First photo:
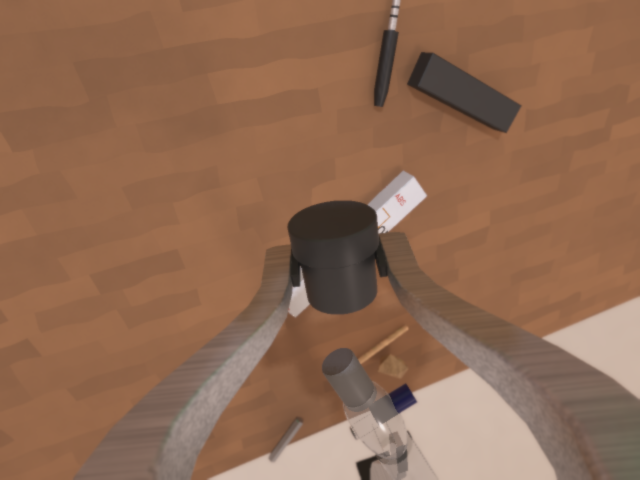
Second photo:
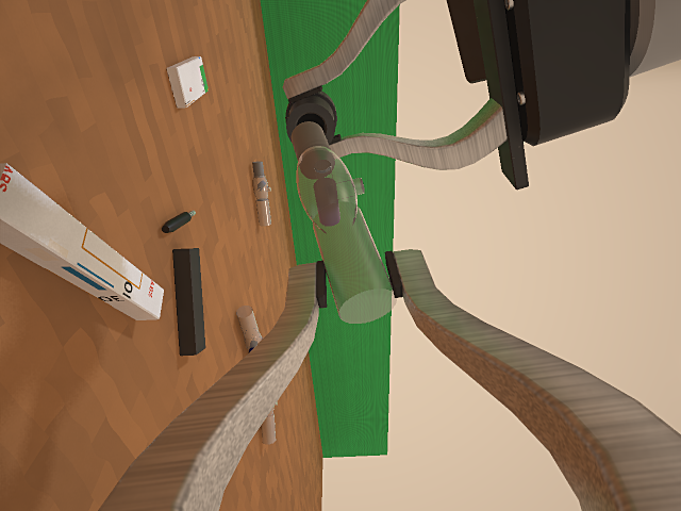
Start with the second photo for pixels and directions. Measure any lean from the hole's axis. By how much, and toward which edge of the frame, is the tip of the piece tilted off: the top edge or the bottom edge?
17° toward the top edge
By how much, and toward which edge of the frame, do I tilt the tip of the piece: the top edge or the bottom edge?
17° toward the bottom edge
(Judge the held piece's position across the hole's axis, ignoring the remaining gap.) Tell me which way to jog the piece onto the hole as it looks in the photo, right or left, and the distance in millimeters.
Right, 0.7 millimeters
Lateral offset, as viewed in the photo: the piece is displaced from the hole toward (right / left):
Left
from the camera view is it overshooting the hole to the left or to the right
to the left
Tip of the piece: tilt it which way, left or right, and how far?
12° to the right
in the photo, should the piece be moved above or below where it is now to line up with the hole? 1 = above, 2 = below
2
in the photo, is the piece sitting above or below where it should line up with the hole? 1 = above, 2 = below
1
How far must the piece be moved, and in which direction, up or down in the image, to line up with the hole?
4.8 mm down
